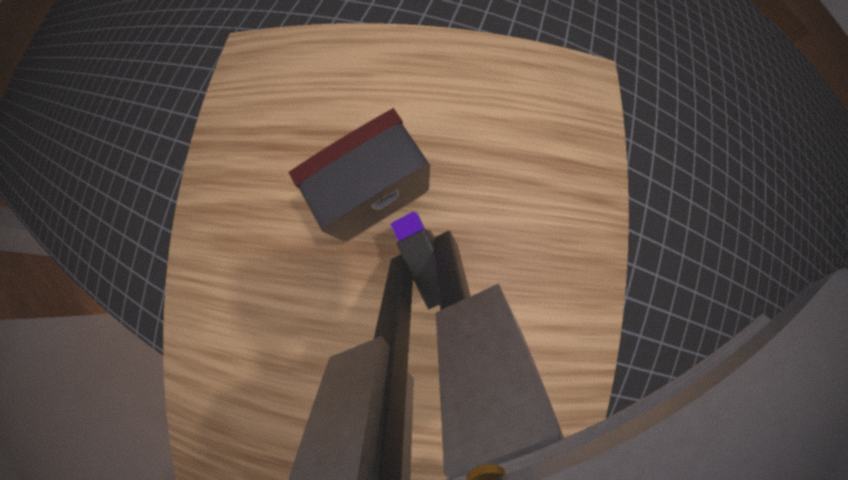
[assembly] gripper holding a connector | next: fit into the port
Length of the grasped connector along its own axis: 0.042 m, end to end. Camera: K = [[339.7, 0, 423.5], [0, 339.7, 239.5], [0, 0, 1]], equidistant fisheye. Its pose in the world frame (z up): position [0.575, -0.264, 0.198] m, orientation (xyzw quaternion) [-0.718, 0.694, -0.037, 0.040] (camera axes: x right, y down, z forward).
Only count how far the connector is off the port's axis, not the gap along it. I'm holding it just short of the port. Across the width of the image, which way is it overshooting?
To the right.

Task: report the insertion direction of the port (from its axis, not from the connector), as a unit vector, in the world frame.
[0.83, 0.56, 0.00]

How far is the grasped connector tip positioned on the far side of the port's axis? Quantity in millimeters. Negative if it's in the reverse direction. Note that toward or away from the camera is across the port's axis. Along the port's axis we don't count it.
0.2

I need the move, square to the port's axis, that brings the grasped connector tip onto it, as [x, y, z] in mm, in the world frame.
[-1.9, 2.8, 0.1]
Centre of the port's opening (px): [386, 201]
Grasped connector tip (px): [405, 218]
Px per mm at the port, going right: 2.1
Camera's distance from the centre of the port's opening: 16.1 cm
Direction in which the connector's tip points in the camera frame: [-0.43, -0.90, 0.10]
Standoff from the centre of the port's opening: 11.9 mm
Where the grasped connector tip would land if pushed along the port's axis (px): [392, 197]
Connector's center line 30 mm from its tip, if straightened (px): [439, 272]
